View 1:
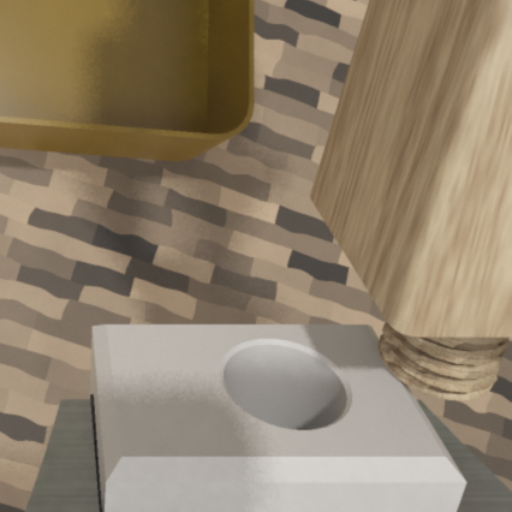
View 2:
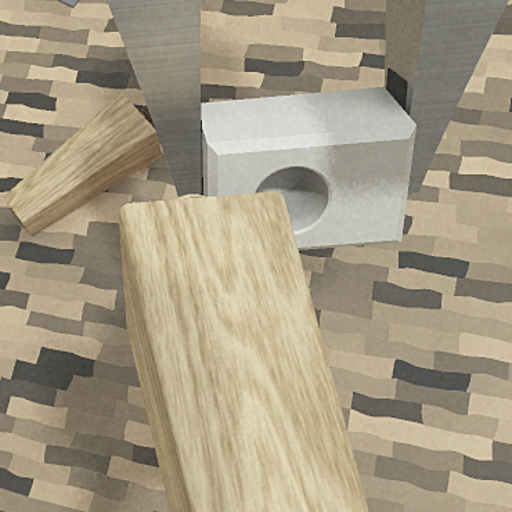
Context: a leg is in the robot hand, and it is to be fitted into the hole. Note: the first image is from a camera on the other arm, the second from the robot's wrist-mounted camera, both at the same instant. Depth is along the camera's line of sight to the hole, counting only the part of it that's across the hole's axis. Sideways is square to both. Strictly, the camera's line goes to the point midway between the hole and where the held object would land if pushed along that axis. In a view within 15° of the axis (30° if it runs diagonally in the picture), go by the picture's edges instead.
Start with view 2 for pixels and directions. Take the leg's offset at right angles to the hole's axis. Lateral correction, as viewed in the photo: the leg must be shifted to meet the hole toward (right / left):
Right
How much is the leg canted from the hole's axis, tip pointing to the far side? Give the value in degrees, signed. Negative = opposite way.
1
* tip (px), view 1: x=434, y=363
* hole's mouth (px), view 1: x=284, y=381
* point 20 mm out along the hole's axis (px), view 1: x=305, y=265
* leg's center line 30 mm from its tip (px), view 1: x=488, y=187
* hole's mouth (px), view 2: x=291, y=201
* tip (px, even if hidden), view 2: x=190, y=222
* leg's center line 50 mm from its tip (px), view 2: x=224, y=354
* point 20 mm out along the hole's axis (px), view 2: x=312, y=247
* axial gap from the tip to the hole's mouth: 0.3 mm
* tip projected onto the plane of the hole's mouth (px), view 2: x=190, y=222
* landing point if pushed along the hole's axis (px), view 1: x=433, y=365
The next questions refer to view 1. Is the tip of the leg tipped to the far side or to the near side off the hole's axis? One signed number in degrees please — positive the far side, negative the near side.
1
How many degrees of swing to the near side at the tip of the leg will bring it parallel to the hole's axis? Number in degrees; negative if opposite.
1
